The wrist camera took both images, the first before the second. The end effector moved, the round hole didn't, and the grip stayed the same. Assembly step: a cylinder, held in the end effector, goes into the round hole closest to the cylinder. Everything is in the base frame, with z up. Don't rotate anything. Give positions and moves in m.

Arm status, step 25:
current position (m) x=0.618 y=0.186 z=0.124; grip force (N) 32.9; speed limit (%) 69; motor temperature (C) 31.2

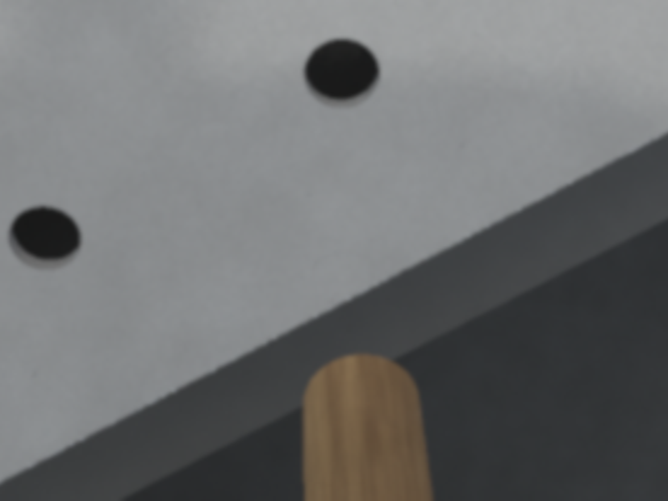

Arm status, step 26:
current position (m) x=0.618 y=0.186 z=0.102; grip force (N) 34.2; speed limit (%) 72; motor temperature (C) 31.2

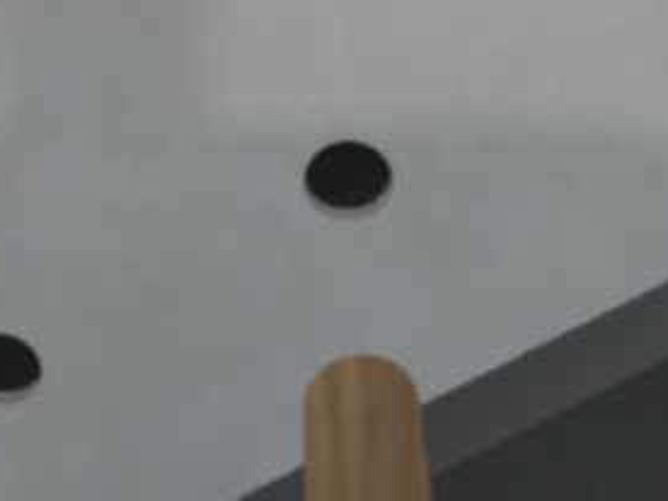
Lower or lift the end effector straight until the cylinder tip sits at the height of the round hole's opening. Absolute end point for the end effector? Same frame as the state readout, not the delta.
x=0.618 y=0.186 z=0.073

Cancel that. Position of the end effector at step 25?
x=0.618 y=0.186 z=0.124

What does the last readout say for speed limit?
72%

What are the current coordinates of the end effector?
x=0.618 y=0.186 z=0.102
